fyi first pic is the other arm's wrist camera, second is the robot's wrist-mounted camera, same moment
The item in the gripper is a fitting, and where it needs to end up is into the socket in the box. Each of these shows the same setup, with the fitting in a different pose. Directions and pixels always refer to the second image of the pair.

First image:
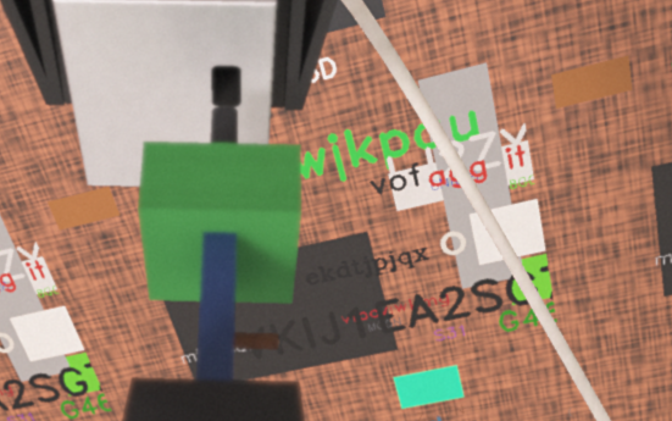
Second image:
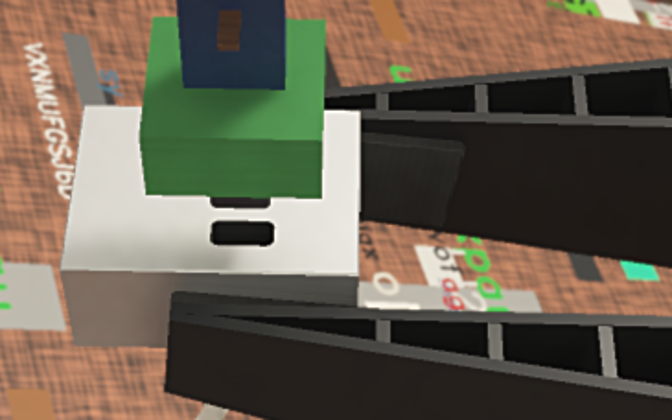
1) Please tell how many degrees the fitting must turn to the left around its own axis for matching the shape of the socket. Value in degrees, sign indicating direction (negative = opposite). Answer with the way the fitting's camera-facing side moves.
0

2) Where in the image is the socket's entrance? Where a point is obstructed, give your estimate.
x=242, y=233

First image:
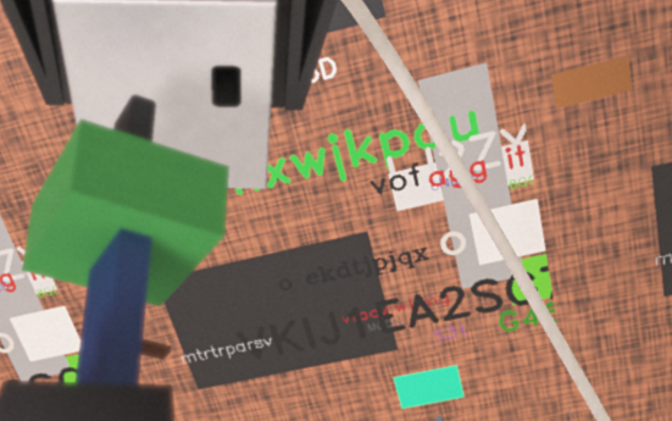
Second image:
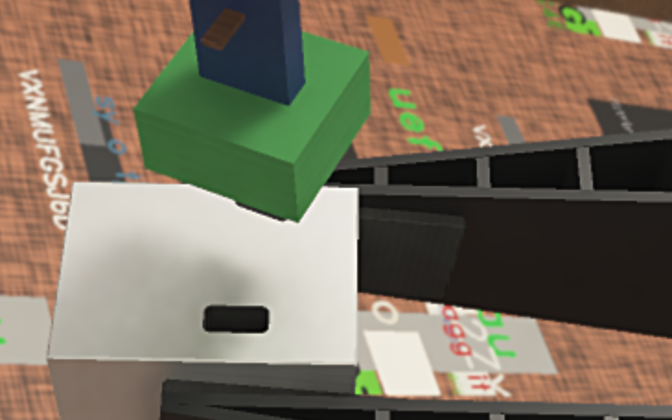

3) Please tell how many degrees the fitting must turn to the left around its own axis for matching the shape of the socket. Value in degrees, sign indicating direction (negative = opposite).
-26

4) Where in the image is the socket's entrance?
x=236, y=319

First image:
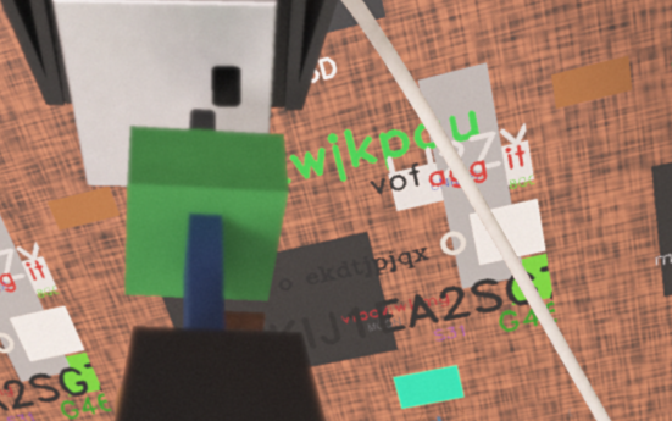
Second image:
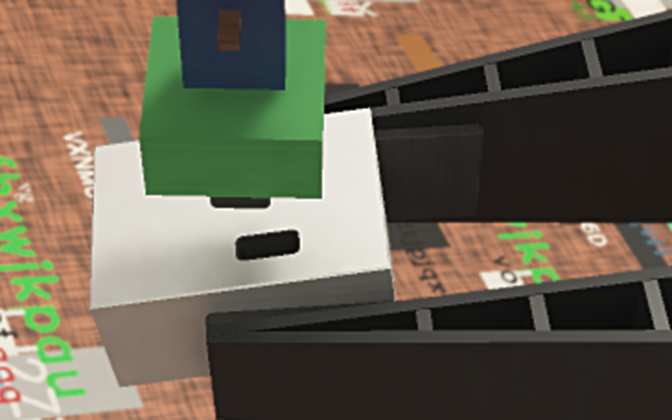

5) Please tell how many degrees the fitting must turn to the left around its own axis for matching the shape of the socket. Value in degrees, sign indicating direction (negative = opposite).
-5

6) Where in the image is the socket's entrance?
x=267, y=245

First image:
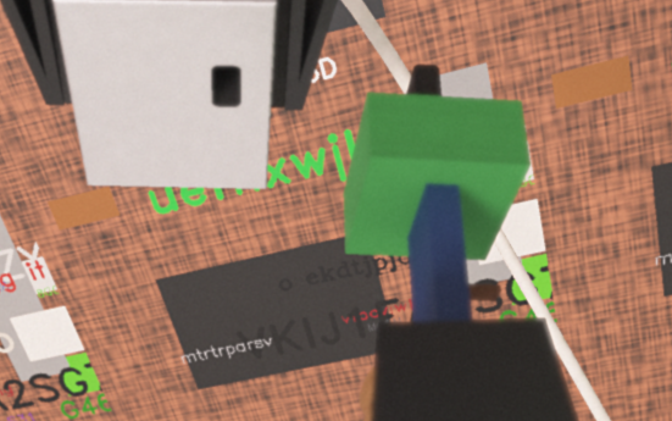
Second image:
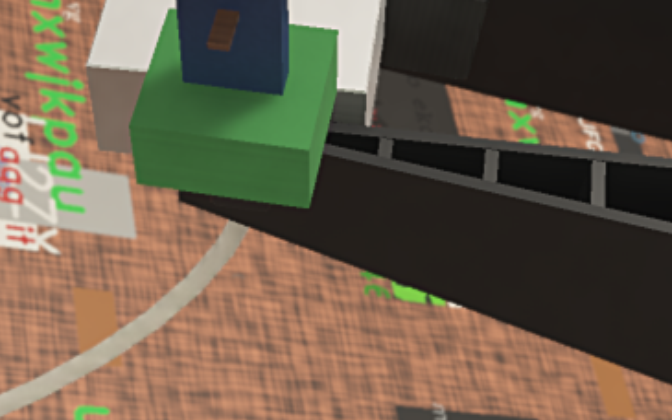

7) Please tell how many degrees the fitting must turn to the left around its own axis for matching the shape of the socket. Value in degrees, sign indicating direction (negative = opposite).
-3

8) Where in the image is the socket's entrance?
x=261, y=47
